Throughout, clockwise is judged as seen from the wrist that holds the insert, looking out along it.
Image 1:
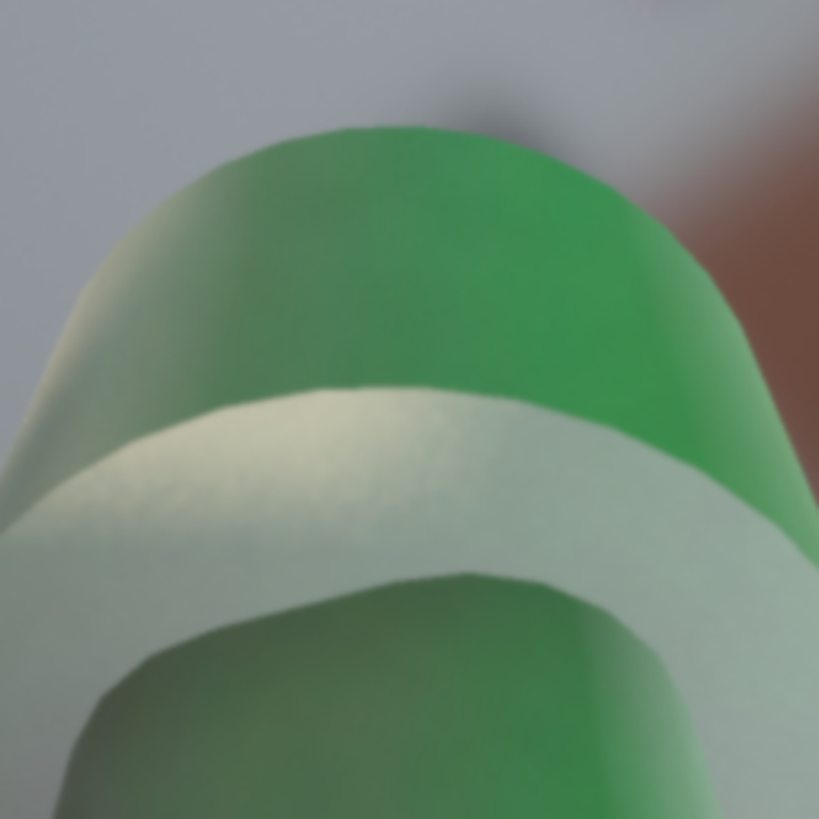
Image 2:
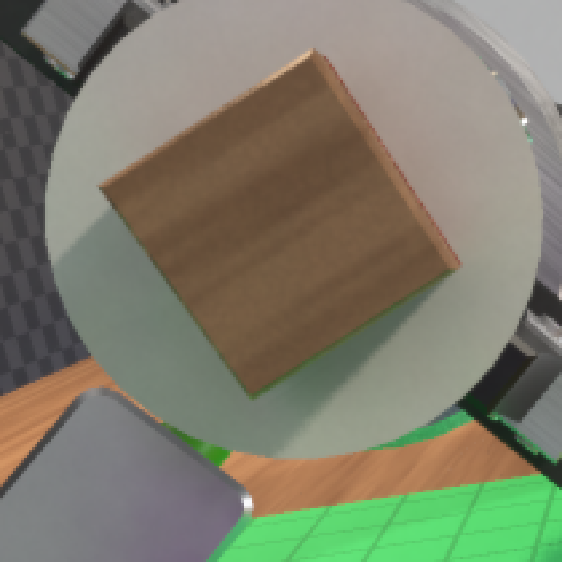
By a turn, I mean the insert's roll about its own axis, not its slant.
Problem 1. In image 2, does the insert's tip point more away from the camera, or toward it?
toward
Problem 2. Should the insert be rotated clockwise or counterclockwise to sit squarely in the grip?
clockwise
